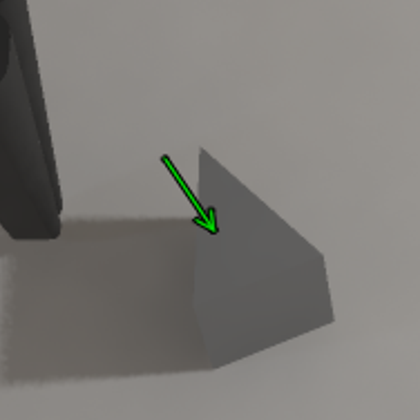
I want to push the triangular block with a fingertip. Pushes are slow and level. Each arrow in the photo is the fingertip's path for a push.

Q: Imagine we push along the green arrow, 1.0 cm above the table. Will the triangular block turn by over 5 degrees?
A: Yes
